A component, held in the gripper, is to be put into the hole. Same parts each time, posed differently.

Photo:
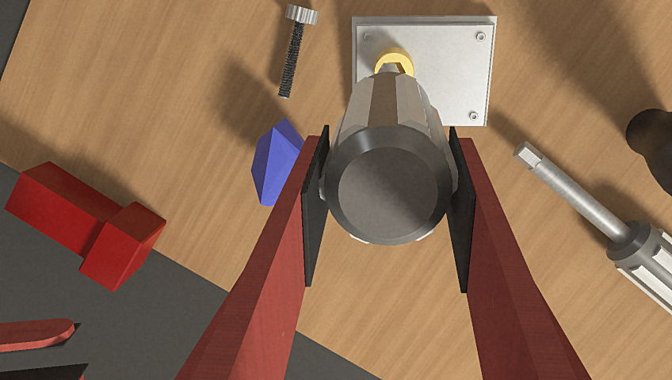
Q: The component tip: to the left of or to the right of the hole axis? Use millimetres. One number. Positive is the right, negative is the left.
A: -2.2

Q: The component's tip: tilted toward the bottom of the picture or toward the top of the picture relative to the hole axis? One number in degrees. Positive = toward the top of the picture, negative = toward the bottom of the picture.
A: -3

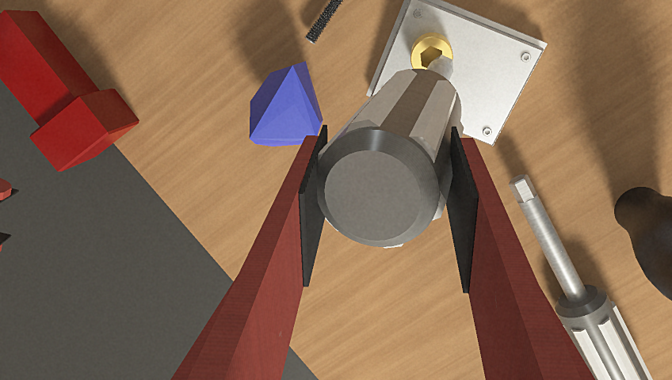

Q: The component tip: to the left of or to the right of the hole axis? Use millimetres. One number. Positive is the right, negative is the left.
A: 4.2

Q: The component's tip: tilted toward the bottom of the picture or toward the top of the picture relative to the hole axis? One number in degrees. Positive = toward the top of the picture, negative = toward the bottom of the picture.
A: 0

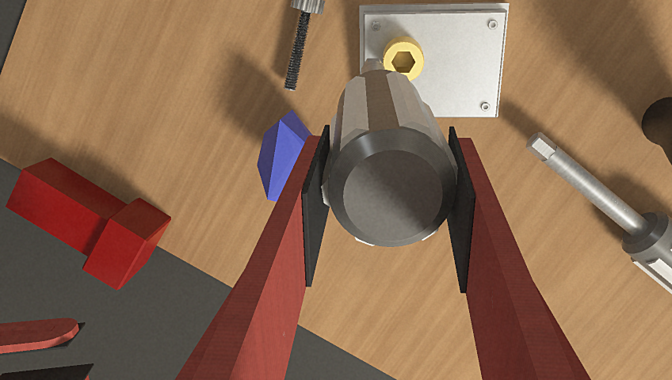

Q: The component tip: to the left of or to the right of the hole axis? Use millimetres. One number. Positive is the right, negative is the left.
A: -12.3

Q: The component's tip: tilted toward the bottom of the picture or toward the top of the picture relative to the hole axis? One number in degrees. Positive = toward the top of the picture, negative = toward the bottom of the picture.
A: -2

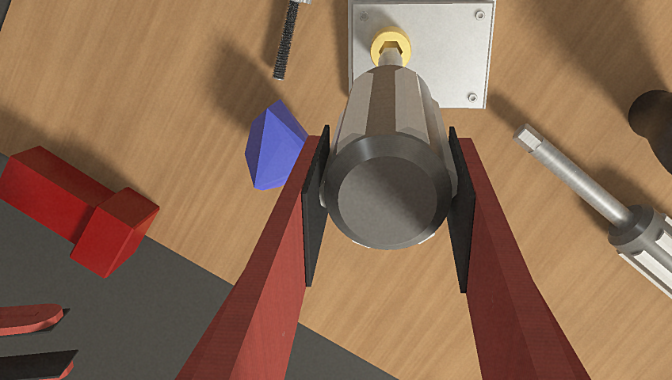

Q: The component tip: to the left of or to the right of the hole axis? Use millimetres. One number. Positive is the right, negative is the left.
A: 0.0

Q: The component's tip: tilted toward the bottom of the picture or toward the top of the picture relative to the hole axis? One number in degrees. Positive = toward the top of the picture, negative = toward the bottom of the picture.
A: 0

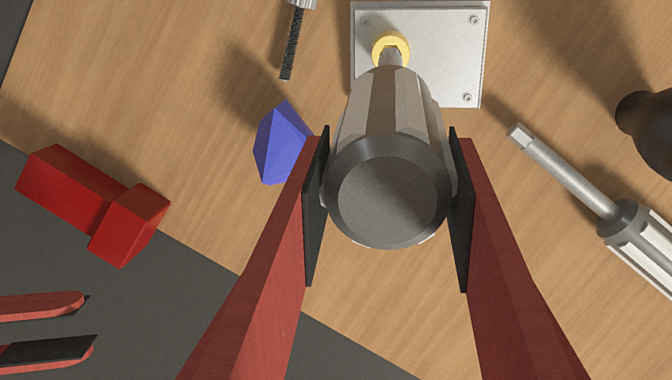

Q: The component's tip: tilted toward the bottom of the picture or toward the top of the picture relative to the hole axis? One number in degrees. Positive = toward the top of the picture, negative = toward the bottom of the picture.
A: 0

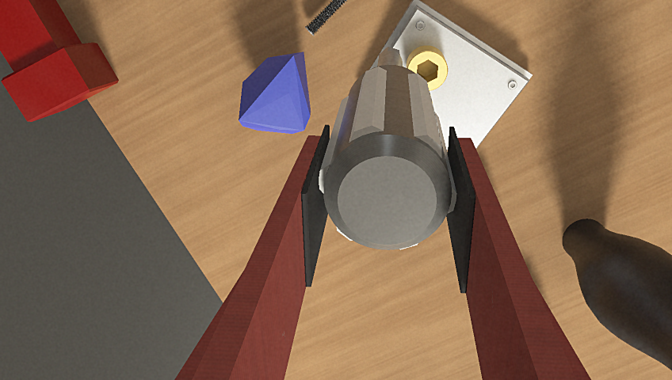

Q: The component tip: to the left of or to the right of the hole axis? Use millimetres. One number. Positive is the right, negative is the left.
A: -15.8

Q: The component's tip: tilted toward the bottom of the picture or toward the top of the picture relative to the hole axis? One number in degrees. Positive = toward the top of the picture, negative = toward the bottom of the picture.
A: 0
